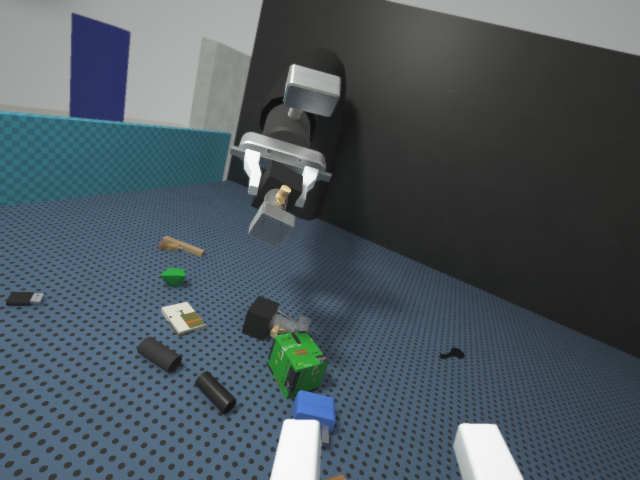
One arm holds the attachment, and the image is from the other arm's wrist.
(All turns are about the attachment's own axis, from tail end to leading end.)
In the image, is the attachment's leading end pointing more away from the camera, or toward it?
toward

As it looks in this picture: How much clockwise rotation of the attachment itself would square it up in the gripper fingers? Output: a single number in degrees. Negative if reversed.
-14.5
